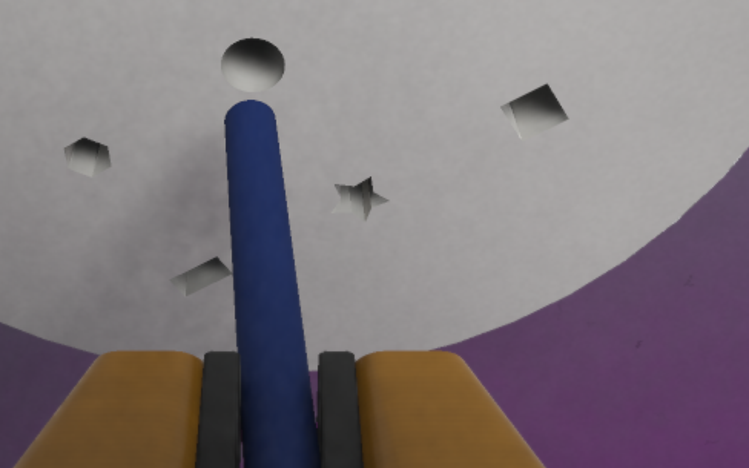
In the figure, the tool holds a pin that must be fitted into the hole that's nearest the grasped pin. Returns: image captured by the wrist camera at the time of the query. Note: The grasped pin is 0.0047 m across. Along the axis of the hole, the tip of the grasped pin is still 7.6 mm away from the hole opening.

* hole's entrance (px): (252, 65)
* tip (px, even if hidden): (249, 118)
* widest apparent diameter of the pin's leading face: 42 px
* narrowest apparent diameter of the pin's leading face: 34 px
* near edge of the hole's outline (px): (254, 37)
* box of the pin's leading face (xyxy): [228, 101, 270, 135]
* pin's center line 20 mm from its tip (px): (263, 269)
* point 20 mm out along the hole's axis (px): (247, 197)
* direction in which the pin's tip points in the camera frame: [-0.08, -0.53, 0.84]
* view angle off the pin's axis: 34.5 degrees
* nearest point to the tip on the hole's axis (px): (251, 110)
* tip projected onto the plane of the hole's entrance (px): (251, 73)
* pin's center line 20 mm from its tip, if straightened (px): (243, 272)
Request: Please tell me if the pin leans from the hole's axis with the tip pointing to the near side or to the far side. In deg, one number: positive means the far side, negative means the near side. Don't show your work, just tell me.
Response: +0.9
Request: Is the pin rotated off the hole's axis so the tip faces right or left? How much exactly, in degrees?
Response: 4.4 degrees left
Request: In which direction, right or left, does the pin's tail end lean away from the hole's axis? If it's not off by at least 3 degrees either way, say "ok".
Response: right
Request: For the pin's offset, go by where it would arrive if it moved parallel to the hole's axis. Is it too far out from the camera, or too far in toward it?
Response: Too far out from the camera, 1 mm.
